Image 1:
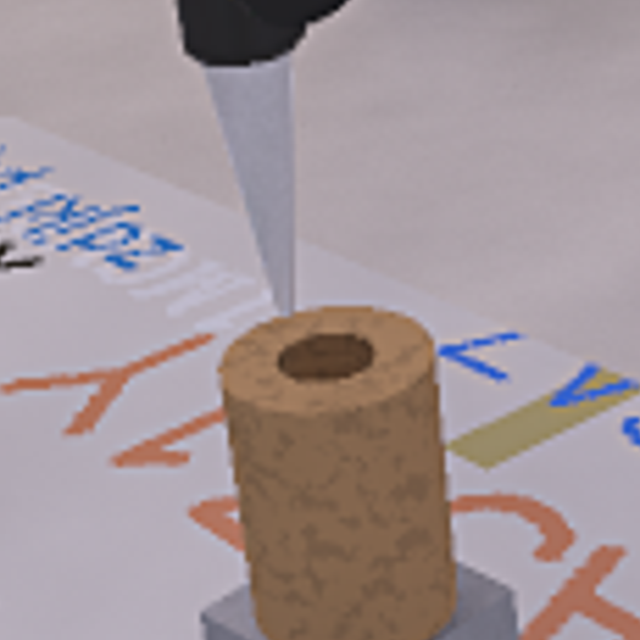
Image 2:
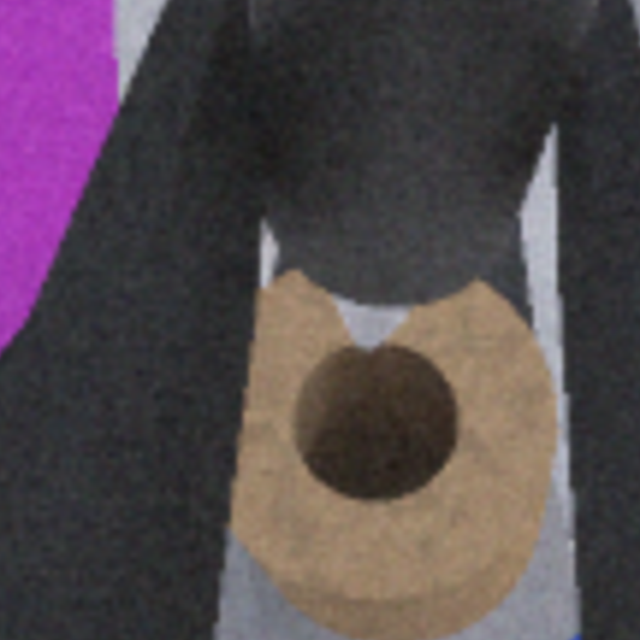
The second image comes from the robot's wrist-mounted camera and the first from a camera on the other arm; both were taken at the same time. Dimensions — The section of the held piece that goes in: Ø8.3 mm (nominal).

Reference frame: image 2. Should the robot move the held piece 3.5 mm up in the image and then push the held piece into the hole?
Not yet. That move goes the wrong way. Tilt the held piece's back end 5 degrees left, pivoting on its tip. Move the held piece 3.5 mm down in the image. Then guide it straight in.

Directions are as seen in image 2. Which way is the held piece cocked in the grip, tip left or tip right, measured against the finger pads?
Left
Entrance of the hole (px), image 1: [326, 357]
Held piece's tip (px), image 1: [286, 312]
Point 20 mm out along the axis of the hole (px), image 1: [303, 163]
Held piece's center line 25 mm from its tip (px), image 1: [246, 52]
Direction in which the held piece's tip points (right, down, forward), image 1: [0.12, 0.92, 0.37]
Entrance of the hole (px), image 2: [375, 421]
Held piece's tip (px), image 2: [368, 333]
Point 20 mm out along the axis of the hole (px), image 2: [353, 331]
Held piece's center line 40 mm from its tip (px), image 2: [410, 53]
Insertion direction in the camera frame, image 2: [-0.01, 0.48, 0.88]
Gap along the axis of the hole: 6.1 mm
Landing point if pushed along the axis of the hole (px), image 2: [374, 360]
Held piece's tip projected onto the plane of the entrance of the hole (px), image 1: [293, 369]

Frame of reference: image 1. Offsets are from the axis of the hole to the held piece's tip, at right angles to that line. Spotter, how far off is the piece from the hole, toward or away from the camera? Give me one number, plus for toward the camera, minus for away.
+1.6 mm

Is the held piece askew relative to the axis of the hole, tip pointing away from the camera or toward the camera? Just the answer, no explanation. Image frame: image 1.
Toward

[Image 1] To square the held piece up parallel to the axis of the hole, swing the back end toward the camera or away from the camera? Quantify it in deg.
Toward, 5 degrees
